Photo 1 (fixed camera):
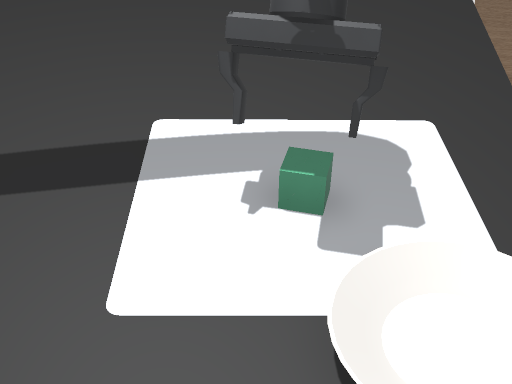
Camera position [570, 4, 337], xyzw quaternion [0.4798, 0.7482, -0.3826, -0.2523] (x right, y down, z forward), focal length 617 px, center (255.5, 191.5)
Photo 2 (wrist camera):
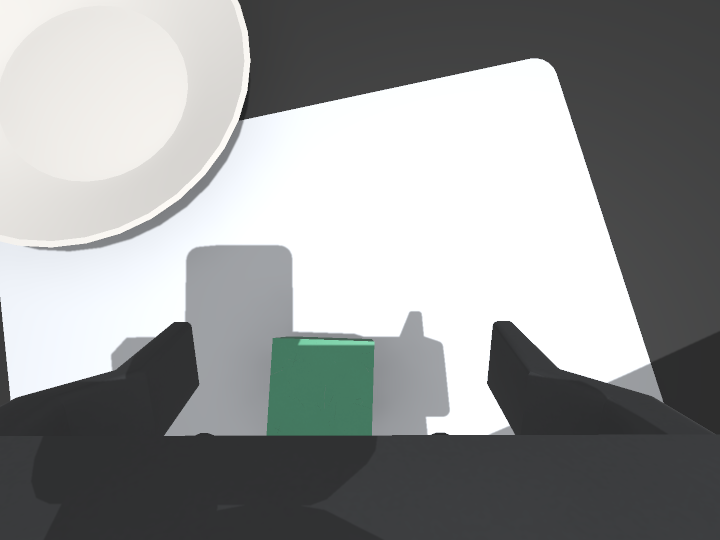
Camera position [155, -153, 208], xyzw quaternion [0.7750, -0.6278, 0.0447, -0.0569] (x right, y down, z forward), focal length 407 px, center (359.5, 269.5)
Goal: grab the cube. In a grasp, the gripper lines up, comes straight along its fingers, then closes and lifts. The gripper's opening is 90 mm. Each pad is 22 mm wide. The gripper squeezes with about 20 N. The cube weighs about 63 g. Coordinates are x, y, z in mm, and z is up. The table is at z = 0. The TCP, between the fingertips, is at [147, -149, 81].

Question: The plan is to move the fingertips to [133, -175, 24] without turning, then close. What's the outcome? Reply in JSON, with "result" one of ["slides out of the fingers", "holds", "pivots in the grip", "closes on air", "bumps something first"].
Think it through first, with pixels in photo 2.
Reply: Open fingertips: [296, 391] and [502, 391]
Their height above the table: 24 mm
Way in: a finger hits the cube at [289, 445].
Answer: {"result": "bumps something first"}
